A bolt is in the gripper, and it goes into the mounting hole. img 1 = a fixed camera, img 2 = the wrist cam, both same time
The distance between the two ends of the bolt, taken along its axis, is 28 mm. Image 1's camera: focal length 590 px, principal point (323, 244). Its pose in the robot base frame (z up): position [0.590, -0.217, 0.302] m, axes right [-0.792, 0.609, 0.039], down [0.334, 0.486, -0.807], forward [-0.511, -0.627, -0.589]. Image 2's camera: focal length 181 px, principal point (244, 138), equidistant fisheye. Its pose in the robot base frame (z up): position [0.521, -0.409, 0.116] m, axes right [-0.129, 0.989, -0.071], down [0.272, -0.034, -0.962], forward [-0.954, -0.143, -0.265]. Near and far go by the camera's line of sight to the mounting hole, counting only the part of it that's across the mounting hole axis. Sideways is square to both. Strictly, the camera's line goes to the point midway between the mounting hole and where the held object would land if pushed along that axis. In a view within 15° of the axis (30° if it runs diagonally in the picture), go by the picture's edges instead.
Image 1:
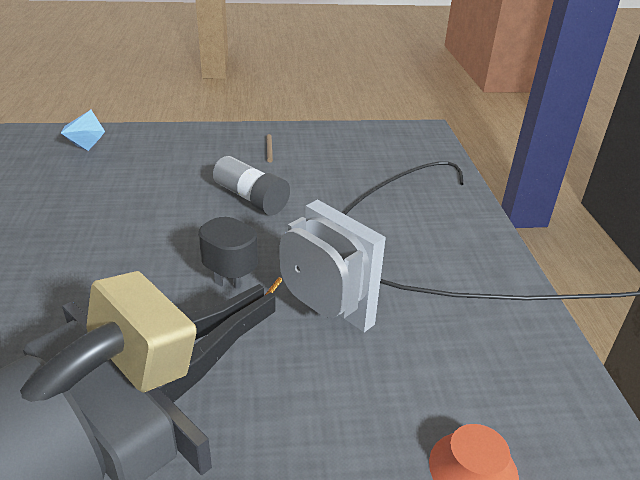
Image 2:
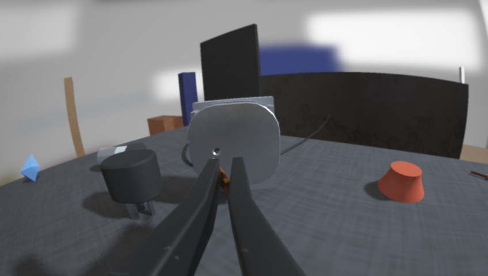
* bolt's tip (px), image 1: (280, 279)
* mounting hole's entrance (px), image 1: (297, 269)
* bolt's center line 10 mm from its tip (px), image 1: (272, 289)
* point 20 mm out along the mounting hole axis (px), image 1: (272, 283)
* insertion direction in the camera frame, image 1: [0.70, -0.40, 0.59]
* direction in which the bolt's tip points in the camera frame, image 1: [0.40, -0.54, 0.74]
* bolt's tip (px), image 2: (212, 160)
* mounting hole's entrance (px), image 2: (216, 151)
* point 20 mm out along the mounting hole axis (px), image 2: (211, 165)
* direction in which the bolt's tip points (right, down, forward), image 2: [-0.37, -0.23, 0.90]
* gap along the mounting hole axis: 14.0 mm
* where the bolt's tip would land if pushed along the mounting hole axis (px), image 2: (216, 151)
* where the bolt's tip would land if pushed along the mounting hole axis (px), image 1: (297, 269)

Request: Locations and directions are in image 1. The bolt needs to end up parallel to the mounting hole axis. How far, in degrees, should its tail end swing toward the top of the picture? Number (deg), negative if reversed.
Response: 15.8

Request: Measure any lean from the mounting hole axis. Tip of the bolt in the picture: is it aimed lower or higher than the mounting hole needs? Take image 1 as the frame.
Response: higher

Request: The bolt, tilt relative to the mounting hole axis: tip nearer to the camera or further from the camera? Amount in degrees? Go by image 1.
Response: further, 13.6°

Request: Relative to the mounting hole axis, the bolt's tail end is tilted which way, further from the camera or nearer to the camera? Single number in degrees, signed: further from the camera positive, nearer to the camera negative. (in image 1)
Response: -13.6
